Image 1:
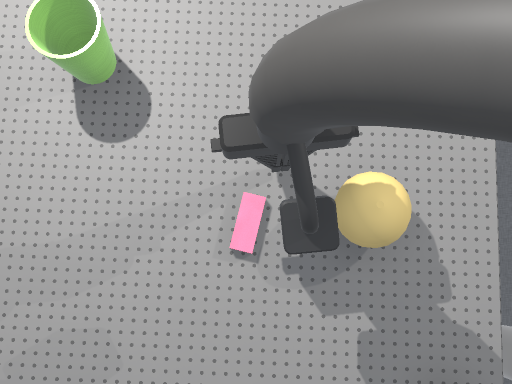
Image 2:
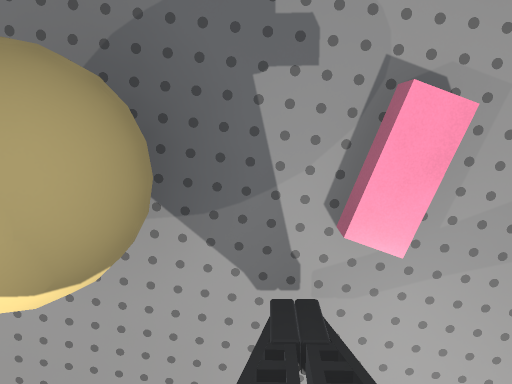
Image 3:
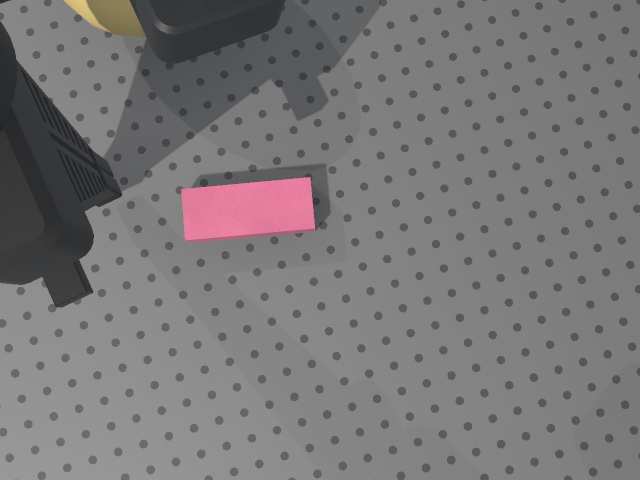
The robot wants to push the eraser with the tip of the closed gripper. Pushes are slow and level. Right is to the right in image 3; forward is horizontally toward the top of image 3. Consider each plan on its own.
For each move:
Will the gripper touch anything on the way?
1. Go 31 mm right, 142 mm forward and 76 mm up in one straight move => Yes.
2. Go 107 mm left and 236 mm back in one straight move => Yes.
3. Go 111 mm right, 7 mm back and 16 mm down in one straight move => Yes.
